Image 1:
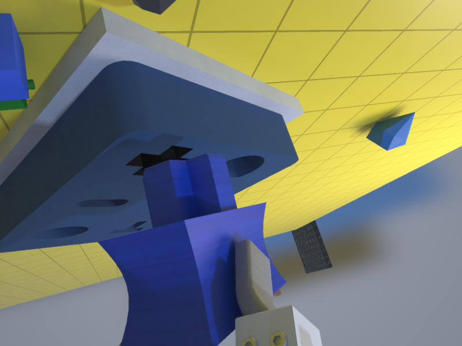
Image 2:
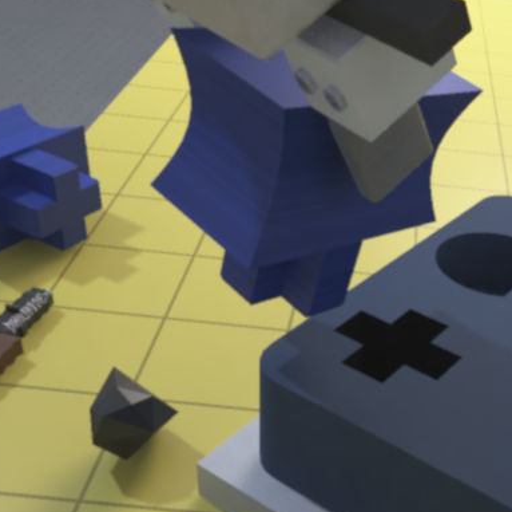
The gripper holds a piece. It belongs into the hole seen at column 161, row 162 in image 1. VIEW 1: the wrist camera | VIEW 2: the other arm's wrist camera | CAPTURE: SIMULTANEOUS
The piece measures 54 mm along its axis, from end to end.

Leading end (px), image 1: x=182, y=164
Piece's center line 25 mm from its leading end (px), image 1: x=197, y=231
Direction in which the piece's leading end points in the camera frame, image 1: [-0.24, -0.96, 0.13]
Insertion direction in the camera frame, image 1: [-0.28, -0.91, 0.31]
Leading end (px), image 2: x=283, y=279
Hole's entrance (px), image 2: x=397, y=343
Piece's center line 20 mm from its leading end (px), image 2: x=302, y=206
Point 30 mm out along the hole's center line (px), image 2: x=410, y=237
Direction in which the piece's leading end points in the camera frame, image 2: [-0.28, 0.77, 0.57]
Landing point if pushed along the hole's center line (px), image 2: x=282, y=327
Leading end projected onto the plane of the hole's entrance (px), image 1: x=173, y=131
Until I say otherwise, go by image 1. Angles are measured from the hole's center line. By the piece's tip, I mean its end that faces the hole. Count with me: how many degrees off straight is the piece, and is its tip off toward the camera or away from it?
11 degrees, toward the camera.
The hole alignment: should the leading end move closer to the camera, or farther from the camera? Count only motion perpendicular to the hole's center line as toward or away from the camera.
Farther
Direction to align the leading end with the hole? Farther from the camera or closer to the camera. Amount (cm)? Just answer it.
2.79 cm farther
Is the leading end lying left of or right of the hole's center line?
Right
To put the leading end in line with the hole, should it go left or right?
Left
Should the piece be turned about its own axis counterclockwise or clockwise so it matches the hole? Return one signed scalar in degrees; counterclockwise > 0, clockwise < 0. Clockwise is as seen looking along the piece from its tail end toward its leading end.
10
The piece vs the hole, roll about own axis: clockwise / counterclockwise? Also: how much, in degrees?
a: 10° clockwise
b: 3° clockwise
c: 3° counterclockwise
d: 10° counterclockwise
a
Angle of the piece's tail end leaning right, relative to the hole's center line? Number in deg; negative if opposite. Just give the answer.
-2
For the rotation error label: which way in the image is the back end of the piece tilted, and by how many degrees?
Left, 2°
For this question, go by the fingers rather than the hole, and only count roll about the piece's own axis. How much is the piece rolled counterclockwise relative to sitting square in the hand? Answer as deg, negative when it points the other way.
5
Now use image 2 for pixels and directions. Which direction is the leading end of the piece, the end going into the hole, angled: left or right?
left
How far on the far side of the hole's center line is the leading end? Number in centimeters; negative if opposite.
0.32
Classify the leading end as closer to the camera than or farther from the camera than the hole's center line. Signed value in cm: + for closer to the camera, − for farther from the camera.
-0.32
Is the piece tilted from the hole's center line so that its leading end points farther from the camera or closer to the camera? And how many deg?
0°
